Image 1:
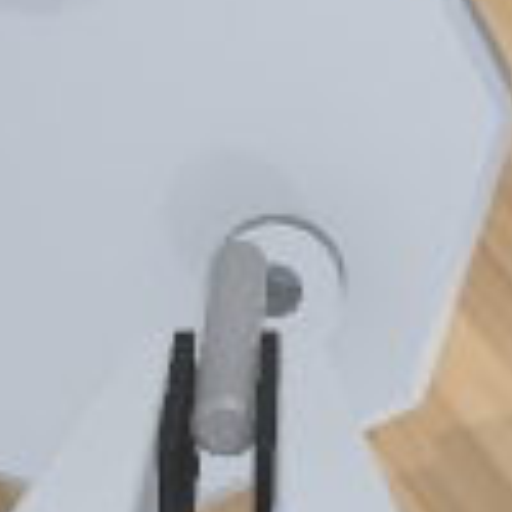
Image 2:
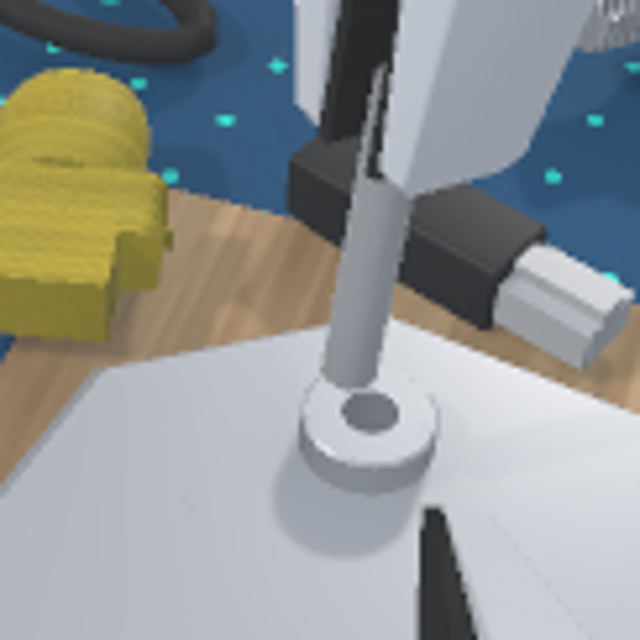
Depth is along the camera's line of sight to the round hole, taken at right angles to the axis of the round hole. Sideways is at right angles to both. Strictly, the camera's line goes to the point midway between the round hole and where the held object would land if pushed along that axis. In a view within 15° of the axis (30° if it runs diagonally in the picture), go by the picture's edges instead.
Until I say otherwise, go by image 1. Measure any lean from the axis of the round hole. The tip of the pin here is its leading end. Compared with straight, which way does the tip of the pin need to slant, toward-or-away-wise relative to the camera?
Away from the camera
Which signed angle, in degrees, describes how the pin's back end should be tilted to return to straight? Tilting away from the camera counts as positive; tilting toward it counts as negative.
-5.8°
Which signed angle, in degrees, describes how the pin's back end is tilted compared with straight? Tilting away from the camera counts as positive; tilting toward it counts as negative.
+5.8°
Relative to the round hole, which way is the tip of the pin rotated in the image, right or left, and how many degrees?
Left, 8.9 degrees
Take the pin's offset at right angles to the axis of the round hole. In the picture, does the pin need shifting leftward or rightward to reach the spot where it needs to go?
It needs shifting rightward.
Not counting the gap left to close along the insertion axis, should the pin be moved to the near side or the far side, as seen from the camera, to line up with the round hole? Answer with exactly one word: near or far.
far
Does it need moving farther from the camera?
Yes.
